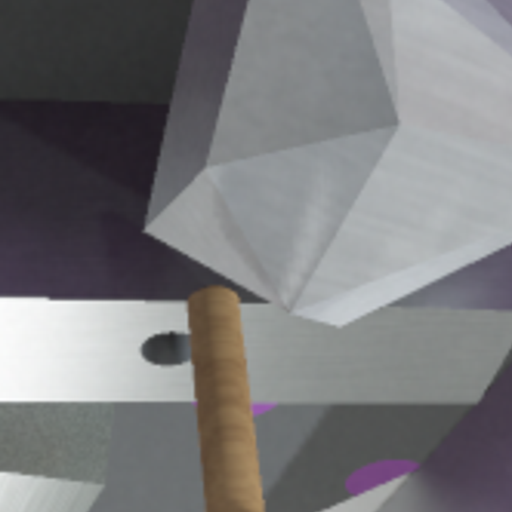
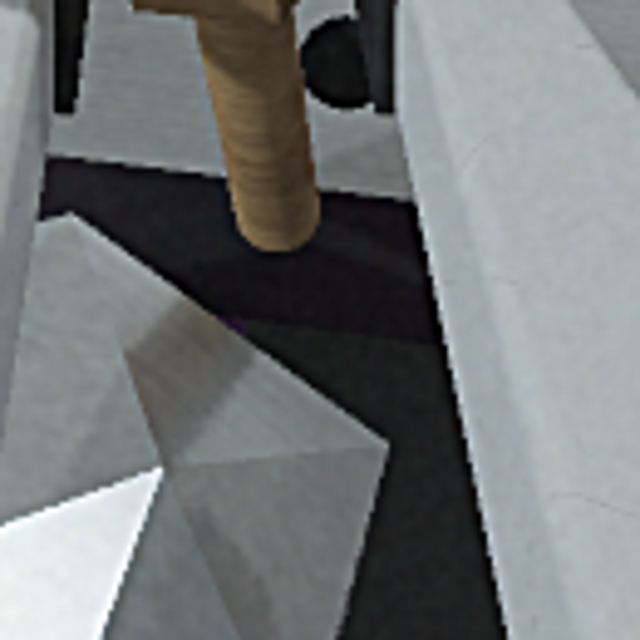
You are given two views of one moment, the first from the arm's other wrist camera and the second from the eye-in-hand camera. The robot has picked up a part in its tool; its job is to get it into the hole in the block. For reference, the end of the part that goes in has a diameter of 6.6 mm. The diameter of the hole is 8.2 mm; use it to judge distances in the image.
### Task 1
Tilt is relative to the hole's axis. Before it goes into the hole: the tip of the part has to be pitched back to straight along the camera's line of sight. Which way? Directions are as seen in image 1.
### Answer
Away from the lens
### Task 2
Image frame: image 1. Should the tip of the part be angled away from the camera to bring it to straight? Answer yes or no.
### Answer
yes
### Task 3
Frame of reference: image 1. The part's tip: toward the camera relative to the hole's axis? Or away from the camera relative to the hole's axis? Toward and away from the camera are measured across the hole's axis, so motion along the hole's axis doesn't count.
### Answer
toward
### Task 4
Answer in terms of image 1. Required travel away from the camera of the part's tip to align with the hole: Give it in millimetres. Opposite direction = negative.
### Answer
+12.6
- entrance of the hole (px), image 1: [169, 349]
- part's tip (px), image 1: [212, 297]
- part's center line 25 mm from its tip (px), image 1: [230, 471]
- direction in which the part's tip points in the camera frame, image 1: [-0.10, -0.86, 0.51]
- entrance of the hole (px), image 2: [346, 62]
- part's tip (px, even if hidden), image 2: [278, 213]
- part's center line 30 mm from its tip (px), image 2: [248, 42]
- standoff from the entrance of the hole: 1.3 mm
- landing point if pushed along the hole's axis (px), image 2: [279, 219]
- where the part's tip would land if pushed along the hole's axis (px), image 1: [211, 288]
